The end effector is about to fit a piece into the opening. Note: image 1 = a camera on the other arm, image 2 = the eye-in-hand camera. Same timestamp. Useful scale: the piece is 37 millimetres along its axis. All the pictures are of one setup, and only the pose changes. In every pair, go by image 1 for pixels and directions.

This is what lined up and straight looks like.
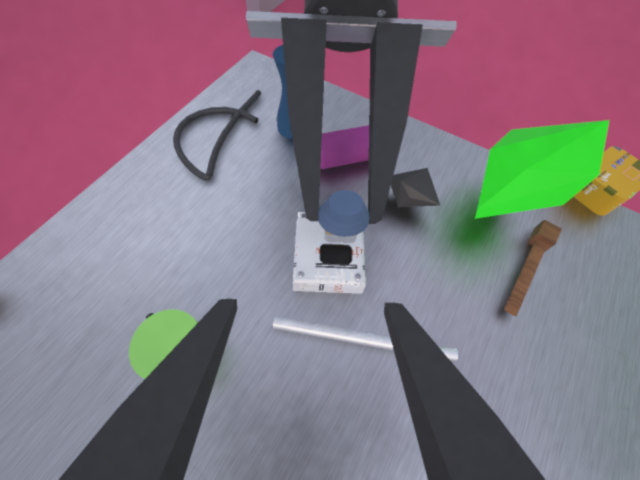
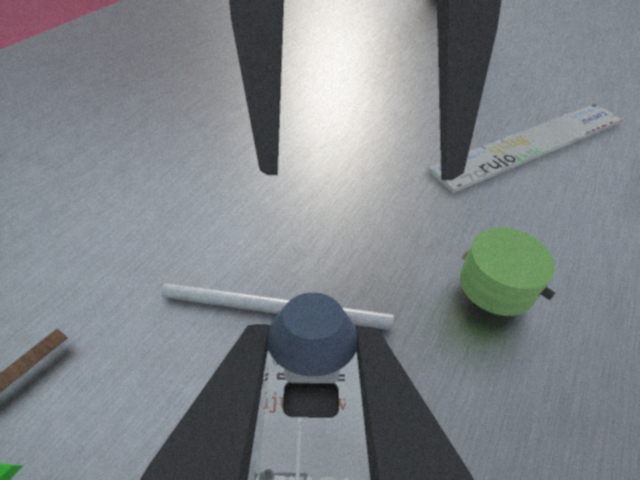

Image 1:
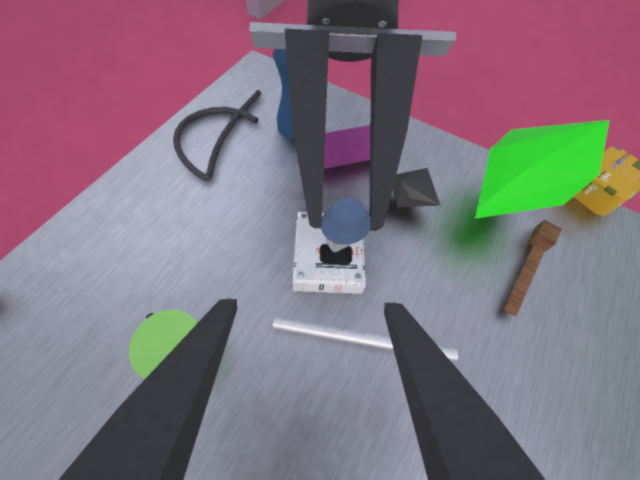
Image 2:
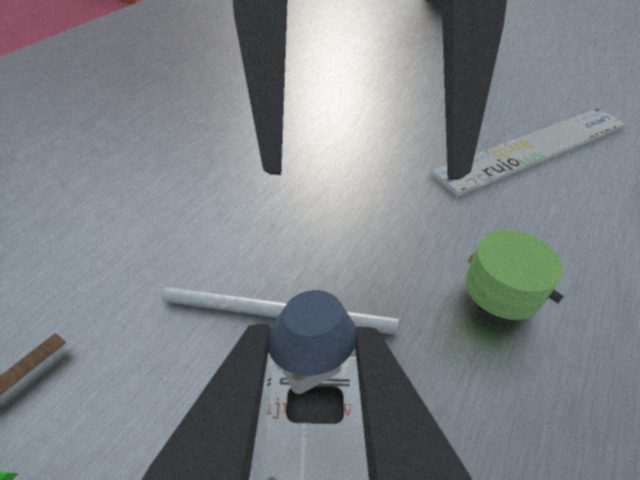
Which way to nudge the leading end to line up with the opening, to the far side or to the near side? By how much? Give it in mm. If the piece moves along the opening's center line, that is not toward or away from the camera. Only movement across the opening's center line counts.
far side, 1.5 mm
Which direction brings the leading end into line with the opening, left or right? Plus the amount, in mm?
left, 2.0 mm
